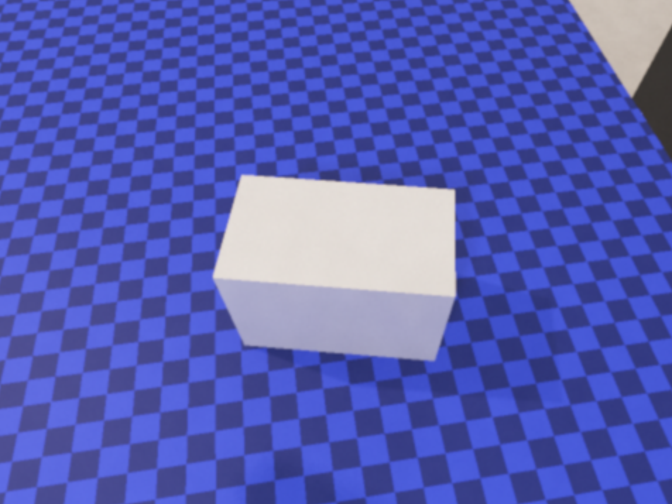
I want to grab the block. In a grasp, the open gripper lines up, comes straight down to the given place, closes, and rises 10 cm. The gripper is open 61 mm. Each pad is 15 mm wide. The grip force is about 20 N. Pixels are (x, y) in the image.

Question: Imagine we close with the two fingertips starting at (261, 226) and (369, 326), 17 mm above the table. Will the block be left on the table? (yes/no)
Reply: yes
